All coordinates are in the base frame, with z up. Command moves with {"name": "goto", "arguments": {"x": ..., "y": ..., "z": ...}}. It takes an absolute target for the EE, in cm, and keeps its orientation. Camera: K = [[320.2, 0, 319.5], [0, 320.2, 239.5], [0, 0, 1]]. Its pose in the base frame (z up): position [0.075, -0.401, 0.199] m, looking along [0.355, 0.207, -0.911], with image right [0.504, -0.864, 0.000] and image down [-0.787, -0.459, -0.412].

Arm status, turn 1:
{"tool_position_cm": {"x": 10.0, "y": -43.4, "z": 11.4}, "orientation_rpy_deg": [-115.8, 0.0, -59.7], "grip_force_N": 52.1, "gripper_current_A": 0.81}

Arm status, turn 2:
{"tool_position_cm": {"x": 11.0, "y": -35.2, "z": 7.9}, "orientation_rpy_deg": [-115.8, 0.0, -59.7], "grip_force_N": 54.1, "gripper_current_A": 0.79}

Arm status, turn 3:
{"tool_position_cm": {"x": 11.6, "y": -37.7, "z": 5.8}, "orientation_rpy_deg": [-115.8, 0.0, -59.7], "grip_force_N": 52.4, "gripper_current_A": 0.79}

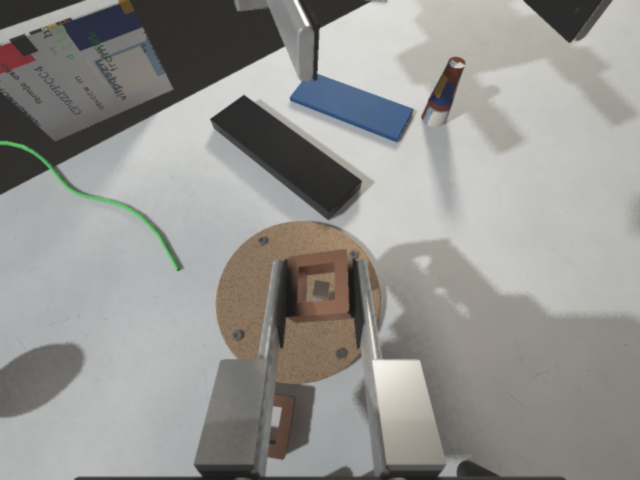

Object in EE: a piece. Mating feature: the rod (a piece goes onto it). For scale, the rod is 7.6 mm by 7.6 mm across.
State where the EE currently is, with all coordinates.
{"x": 11.6, "y": -37.7, "z": 5.8}

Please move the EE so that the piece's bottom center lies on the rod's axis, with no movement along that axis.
{"name": "goto", "arguments": {"x": 11.9, "y": -37.4, "z": 5.8}}

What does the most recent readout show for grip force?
52.4 N
